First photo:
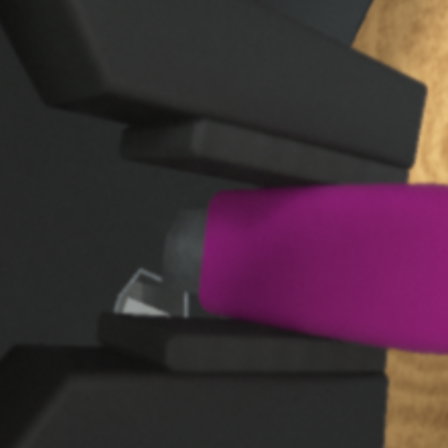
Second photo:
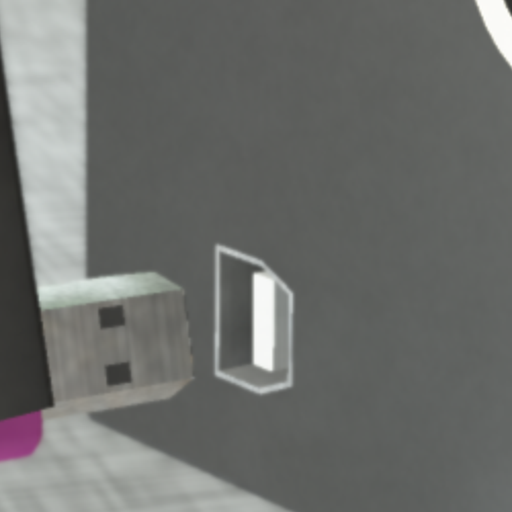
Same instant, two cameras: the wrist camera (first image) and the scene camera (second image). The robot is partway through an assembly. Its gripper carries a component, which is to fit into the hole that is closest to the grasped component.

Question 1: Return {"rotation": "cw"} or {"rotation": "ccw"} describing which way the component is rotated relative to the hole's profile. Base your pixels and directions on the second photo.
{"rotation": "ccw"}
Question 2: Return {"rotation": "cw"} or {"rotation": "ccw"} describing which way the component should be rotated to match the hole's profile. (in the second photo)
{"rotation": "cw"}
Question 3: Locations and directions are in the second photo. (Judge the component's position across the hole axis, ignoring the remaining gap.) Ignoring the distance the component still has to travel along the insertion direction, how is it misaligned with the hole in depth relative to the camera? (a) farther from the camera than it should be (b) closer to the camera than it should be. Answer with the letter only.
b
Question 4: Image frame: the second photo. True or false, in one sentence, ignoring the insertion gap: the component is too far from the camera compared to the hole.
False, it is not too far from the camera.
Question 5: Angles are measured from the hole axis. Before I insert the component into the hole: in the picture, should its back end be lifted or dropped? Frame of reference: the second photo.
Dropped
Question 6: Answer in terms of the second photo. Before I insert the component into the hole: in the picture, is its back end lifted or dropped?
Lifted
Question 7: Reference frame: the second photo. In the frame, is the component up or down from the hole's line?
It's up from the line in the frame.
